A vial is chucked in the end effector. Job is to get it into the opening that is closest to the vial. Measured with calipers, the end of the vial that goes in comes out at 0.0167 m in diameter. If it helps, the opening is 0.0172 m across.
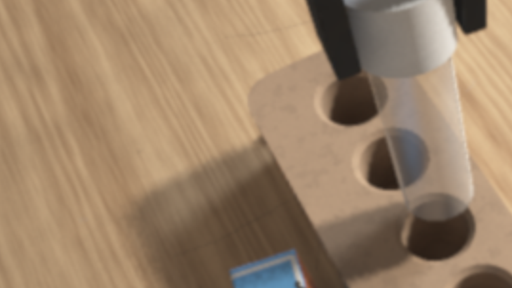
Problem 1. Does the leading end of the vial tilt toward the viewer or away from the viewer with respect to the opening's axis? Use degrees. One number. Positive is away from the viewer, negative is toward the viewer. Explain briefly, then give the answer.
If it were straight, the vial would be seen about 30° from end-on
It's seen about 41° from end-on
Its rear end leans 41 - 30 = 11° away from the viewer, so its leading end points toward the viewer
=> -11

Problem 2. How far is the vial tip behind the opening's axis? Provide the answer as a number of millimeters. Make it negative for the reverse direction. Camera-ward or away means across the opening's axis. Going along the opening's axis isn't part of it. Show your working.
Leading end at (439, 196), opening at (435, 227)
Gap along the axis ≈ 8.6 mm
Pushed straight in, it lands at (441, 213)
Its miss has a component of 13.4 px away from the viewer
Scale that way ≈ 3.54 px/mm
Offset = 13.4 / 3.54 = 3.8 mm
=> +3.8

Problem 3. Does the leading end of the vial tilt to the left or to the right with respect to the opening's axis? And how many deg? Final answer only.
3° right

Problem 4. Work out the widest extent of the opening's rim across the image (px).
69

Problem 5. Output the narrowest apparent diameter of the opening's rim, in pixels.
61

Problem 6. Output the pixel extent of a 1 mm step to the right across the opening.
4.0

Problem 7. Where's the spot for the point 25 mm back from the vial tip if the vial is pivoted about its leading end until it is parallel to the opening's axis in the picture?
(430, 135)
